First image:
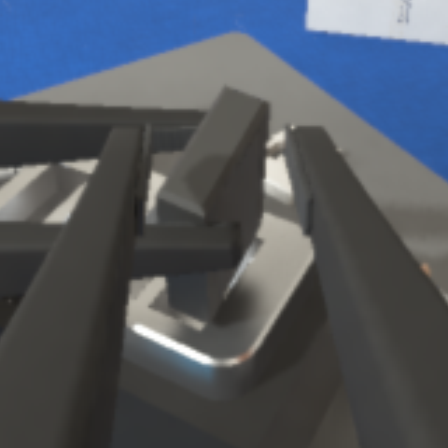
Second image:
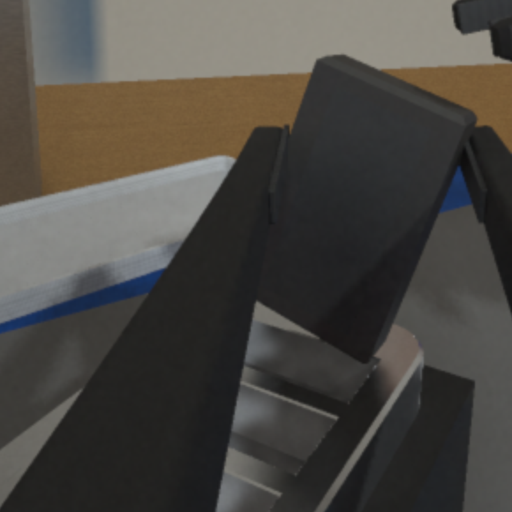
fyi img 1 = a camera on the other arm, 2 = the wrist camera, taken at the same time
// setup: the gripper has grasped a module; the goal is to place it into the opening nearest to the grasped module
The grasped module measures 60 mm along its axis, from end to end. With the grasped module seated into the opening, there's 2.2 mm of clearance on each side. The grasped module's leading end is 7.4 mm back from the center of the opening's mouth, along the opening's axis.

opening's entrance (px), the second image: [287, 353]
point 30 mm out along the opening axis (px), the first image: [208, 194]

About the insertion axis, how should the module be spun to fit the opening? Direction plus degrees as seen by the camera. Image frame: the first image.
CW 3°

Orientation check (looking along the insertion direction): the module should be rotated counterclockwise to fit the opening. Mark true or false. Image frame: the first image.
False
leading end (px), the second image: [309, 318]
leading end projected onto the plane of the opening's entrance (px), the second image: [308, 347]
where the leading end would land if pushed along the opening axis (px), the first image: [217, 284]
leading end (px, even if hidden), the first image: [217, 265]

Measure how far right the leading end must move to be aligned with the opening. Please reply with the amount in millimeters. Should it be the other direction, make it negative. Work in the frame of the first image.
-2.3

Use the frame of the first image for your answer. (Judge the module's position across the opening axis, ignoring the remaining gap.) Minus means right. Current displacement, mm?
-2.3 mm
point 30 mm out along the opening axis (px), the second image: [289, 233]
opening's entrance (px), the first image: [209, 272]
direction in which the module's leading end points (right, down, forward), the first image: [0.03, 0.64, 0.77]

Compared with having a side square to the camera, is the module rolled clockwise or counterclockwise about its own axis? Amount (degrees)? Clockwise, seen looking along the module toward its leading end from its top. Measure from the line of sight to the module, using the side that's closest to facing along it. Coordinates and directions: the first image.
clockwise, 27 degrees

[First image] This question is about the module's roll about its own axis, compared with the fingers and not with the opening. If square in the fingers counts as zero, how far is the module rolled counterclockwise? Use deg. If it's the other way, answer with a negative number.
-23
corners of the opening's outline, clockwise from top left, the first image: [216, 222], [263, 240], [200, 329], [149, 306]

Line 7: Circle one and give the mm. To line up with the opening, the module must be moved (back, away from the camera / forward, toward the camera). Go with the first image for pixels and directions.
Back, away from the camera, 4.8 mm

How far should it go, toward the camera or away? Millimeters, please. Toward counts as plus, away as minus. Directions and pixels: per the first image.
-4.8 mm
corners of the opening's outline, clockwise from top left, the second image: [196, 347], [237, 313], [379, 359], [347, 401]
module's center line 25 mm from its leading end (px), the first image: [216, 221]

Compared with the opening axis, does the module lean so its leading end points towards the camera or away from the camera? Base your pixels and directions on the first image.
away

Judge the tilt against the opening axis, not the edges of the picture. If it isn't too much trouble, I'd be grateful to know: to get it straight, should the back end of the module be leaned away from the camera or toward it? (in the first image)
Away

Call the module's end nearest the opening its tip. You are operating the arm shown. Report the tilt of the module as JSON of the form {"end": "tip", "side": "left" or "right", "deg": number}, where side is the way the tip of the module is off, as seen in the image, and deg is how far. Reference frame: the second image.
{"end": "tip", "side": "left", "deg": 17}
